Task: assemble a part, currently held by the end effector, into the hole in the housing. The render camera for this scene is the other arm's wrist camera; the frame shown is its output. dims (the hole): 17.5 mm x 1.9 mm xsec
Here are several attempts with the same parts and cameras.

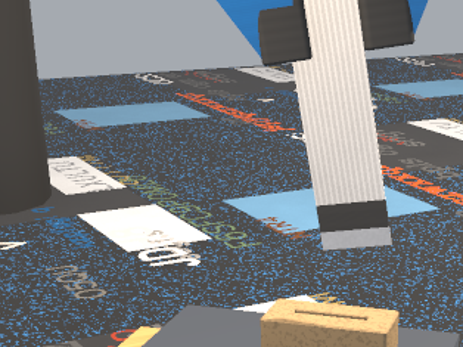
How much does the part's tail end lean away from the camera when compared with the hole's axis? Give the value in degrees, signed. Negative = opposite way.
6

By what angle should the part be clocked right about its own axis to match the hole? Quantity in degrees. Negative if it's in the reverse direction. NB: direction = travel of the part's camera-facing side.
3

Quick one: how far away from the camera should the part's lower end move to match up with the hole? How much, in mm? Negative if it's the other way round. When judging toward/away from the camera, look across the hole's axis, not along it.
0.7

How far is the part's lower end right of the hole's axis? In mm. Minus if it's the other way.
6.0

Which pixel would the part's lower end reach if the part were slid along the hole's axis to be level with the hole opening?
(356, 315)

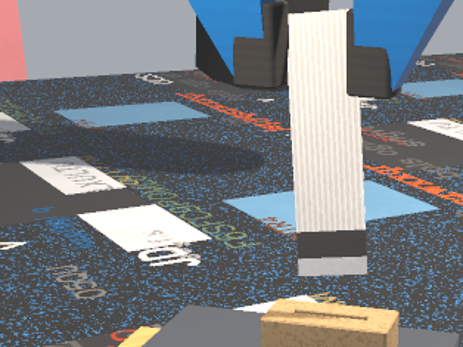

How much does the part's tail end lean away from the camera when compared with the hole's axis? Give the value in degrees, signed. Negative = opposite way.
17

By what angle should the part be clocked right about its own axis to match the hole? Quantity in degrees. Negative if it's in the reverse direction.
-1

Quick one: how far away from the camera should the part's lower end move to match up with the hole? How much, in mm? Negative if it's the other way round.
-2.2

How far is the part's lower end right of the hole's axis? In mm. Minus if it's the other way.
0.6

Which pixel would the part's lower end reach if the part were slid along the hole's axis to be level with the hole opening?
(332, 311)

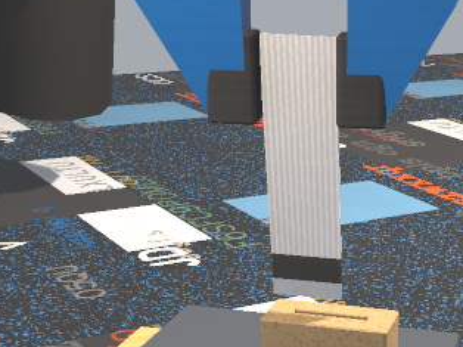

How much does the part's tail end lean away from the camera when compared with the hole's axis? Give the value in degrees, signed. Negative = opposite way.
-5

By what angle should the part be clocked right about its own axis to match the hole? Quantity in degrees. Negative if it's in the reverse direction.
-1

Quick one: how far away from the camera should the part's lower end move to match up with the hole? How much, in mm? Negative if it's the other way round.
-0.9

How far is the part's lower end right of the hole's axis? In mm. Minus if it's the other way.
-5.2

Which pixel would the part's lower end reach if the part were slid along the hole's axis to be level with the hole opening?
(308, 312)

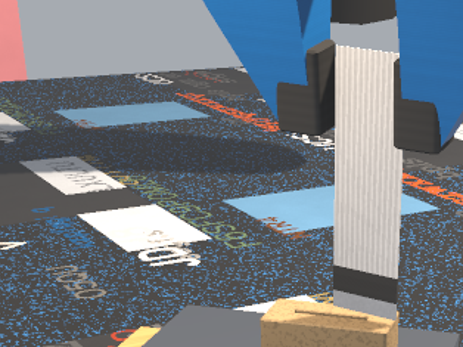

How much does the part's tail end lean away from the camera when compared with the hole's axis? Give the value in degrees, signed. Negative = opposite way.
-3

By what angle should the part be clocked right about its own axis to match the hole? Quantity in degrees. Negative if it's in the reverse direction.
15

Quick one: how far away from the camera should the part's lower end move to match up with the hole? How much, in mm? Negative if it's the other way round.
2.3

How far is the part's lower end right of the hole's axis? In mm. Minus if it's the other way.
7.8

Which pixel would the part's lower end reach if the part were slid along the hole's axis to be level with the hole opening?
(364, 318)

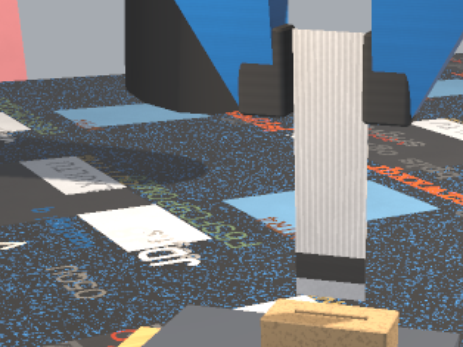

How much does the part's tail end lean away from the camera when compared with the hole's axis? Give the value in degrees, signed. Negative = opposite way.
0

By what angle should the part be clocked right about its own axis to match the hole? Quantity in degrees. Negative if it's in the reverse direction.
0

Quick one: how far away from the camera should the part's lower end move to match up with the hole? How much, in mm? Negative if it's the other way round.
0.0

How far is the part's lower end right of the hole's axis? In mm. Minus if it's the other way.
0.0

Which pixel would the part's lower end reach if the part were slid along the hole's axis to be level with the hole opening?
(330, 314)

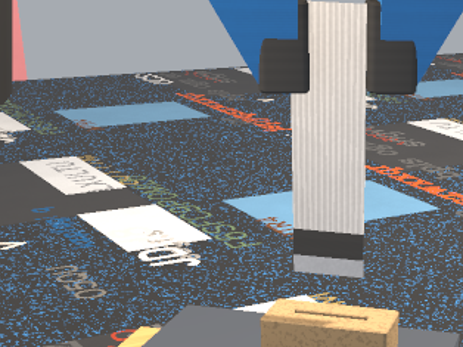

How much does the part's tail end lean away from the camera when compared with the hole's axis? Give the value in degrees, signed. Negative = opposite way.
0

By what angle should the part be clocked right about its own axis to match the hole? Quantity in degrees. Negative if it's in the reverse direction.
0

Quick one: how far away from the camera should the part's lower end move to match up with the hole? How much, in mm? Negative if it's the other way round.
-0.1

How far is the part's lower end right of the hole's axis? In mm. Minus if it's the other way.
-0.5

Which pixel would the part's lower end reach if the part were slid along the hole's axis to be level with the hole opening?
(328, 314)

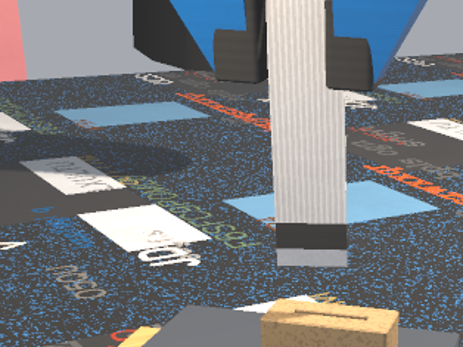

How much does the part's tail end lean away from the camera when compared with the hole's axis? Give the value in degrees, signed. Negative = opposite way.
0

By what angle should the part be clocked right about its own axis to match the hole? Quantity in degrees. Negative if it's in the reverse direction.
-9

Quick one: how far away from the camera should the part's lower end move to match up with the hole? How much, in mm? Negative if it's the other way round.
-4.1

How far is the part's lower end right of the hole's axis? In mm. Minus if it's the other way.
-4.1

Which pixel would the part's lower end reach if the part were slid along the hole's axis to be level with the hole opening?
(312, 307)

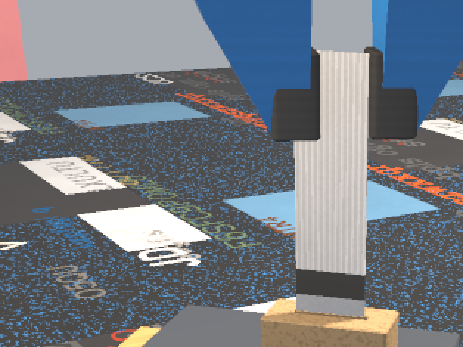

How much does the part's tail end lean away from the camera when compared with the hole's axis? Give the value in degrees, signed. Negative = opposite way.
0

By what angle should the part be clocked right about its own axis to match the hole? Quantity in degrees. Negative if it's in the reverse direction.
0

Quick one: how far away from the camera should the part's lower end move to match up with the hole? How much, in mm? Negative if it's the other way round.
0.0

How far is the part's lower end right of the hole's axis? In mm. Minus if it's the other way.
0.0

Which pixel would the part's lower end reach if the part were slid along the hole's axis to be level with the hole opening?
(330, 314)
